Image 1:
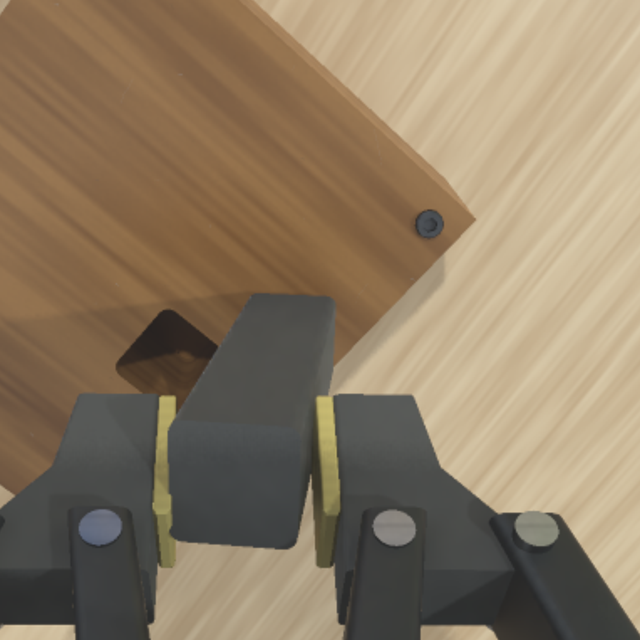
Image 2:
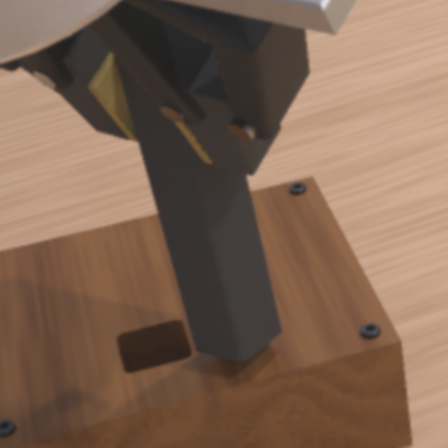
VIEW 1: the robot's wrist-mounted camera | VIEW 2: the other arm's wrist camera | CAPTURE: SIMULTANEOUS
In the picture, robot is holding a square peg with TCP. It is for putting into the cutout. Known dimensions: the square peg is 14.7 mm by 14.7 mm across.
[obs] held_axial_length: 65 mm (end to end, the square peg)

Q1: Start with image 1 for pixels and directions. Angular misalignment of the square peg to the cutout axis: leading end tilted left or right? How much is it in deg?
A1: Right, 8°

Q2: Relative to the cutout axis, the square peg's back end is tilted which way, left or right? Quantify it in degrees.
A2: Left, 8°

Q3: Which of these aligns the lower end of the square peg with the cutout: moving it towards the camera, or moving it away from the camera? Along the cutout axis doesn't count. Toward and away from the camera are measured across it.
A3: Away

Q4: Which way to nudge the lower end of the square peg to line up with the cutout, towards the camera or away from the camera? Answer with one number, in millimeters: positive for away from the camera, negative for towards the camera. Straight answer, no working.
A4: 8.0

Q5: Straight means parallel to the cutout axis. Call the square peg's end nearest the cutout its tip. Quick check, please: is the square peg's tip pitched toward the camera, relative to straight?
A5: No

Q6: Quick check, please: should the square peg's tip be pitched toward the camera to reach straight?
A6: Yes

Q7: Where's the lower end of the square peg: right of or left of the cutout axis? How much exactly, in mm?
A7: Right, 19.8 mm

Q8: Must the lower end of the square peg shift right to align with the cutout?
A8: No
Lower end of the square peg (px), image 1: [290, 337]
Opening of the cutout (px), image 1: [173, 364]
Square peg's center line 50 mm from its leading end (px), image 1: [251, 438]
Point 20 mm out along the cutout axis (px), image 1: [163, 411]
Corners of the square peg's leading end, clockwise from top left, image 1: [248, 292], [336, 296], [332, 381], [247, 376]
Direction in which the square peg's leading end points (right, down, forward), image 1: [0.15, -0.33, 0.93]
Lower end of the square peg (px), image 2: [239, 340]
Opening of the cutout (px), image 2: [153, 345]
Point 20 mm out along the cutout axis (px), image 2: [132, 273]
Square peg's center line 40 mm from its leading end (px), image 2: [196, 170]
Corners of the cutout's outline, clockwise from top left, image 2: [114, 334], [181, 317], [193, 357], [124, 375]
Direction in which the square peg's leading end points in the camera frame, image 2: [0.13, 0.82, 0.55]
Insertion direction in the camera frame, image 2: [0.08, 0.74, 0.67]
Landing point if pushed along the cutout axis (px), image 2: [242, 353]
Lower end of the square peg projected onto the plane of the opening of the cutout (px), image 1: [290, 329]

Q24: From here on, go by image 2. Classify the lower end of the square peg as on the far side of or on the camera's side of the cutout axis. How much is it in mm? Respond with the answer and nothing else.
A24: Camera's side, 10.6 mm

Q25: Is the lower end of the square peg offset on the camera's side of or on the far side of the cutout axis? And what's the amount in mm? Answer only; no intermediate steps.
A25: Camera's side, 10.6 mm
